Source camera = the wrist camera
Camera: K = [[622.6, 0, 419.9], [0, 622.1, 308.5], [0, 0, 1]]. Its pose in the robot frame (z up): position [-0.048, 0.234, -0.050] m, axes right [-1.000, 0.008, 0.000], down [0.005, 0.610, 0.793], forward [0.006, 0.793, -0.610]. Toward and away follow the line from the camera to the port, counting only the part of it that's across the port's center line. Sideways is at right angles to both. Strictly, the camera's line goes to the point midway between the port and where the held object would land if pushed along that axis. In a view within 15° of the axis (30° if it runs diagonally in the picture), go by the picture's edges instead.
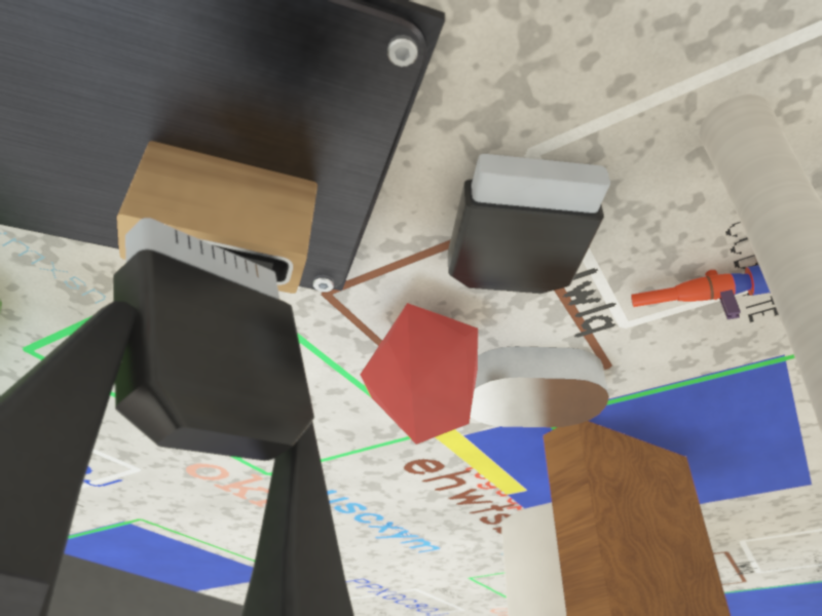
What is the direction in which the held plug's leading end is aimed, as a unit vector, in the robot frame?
[0.27, -0.08, -0.96]
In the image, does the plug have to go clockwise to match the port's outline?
No.
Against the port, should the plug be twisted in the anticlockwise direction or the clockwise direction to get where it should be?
anticlockwise
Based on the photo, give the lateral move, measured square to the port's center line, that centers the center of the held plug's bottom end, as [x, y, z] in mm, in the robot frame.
[1.8, 7.1, 0.0]
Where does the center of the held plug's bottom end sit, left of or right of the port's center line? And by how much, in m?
left, 0.0014 m
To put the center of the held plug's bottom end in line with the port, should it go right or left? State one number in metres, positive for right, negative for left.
0.0014
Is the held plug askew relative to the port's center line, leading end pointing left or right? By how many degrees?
left, 16°
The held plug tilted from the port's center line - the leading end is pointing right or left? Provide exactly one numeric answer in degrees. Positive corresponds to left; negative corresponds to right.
16
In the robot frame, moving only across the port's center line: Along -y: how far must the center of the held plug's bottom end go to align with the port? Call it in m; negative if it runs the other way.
-0.0071
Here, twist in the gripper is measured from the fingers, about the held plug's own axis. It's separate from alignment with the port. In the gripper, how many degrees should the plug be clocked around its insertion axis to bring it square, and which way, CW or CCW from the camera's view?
5° CW
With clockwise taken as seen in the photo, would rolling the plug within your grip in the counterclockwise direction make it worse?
Yes
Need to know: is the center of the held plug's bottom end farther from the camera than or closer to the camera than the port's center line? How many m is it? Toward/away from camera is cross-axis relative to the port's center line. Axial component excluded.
closer, 0.0072 m
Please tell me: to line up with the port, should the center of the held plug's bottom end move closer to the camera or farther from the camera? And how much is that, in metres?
farther, 0.0072 m
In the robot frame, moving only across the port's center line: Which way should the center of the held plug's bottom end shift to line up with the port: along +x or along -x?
+x
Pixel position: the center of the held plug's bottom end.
[206, 256]
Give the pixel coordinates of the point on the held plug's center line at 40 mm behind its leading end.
[227, 435]
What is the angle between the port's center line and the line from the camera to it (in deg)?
50°
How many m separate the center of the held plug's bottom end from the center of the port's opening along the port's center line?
0.0063 m
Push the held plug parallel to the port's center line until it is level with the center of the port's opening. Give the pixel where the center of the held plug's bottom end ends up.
[212, 234]
